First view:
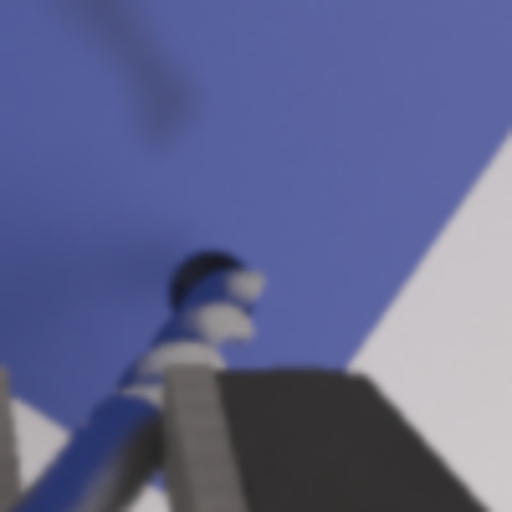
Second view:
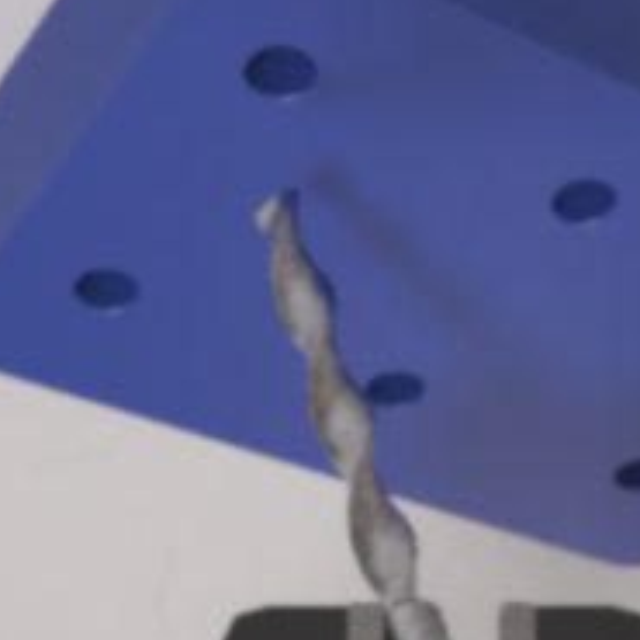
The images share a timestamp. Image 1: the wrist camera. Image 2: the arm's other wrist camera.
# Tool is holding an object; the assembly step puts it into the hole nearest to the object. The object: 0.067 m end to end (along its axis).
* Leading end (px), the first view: (234, 297)
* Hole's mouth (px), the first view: (211, 292)
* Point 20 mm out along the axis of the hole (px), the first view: (229, 355)
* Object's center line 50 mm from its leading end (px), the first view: (78, 502)
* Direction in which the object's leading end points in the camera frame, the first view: [0.19, -0.18, 0.96]
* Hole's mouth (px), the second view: (280, 73)
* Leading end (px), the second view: (277, 206)
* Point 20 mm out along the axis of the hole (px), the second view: (290, 276)
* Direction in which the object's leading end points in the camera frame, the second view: [-0.29, -0.81, 0.50]
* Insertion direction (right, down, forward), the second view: [-0.10, -0.84, 0.53]
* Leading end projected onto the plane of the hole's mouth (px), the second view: (271, 91)
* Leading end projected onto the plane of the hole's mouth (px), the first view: (223, 263)
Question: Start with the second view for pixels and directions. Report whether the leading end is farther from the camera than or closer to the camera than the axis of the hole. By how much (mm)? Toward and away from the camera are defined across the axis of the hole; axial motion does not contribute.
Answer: Farther, 2 mm
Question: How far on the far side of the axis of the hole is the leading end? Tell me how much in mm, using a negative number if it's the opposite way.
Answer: 2
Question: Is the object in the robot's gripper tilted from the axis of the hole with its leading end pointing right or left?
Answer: Left
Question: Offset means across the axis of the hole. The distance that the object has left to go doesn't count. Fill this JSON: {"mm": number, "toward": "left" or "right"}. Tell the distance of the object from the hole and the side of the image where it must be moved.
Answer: {"mm": 1, "toward": "right"}
